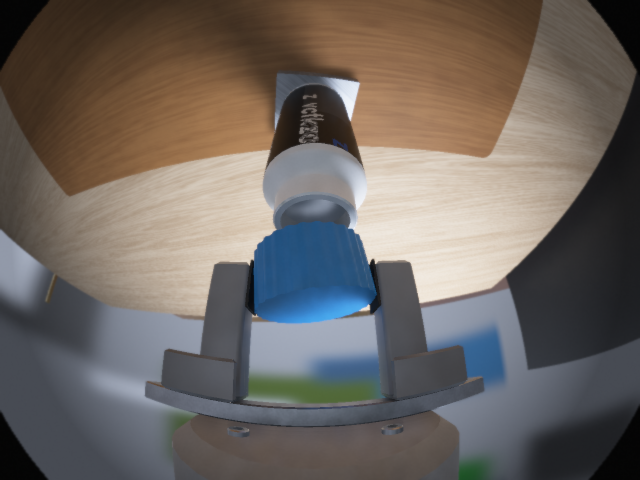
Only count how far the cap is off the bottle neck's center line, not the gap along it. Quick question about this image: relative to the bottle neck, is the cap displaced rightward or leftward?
It's displaced leftward.
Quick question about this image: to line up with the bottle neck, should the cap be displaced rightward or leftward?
It should be displaced rightward.
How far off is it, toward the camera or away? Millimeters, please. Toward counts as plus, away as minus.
-4 mm
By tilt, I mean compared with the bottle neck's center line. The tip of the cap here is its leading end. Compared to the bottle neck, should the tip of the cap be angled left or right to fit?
Right.
